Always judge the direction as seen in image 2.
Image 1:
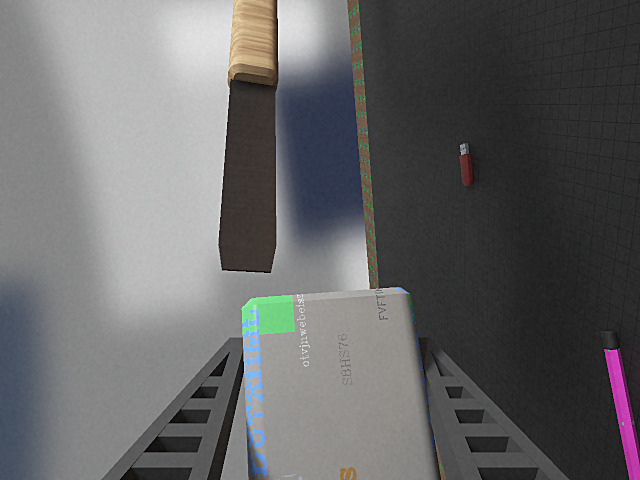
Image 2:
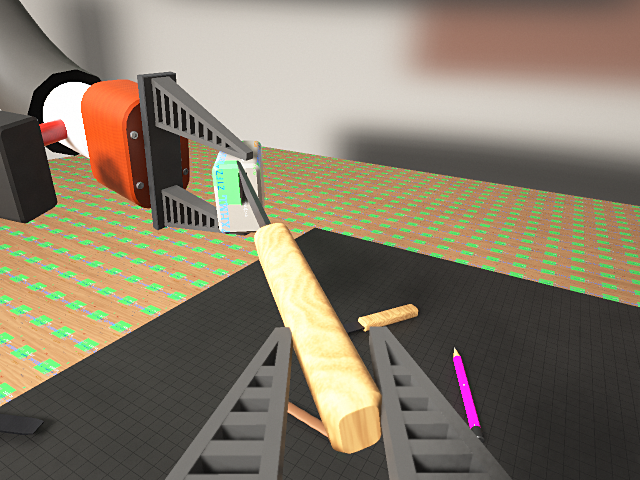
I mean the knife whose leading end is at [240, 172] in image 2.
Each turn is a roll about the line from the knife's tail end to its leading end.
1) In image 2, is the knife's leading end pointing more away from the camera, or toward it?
Away
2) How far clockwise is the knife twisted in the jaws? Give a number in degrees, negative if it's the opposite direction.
-8
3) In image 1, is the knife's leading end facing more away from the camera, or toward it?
Toward
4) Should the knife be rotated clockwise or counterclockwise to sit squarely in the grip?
Clockwise
